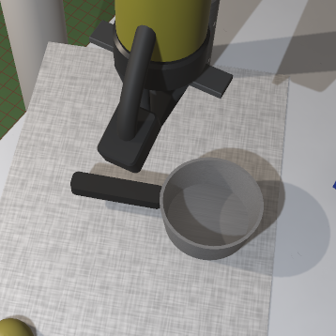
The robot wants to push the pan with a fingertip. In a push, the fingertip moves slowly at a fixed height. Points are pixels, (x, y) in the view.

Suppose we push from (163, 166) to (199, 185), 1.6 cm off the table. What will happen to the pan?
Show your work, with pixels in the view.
In the view, it goes mostly right.
The center of mass is at (201, 211).
The push's line passes above the center of mass.
Pushing right, above the center of mass, turns it clockwise.
Answer: It slides, and turns clockwise by about 20° (seen from above).
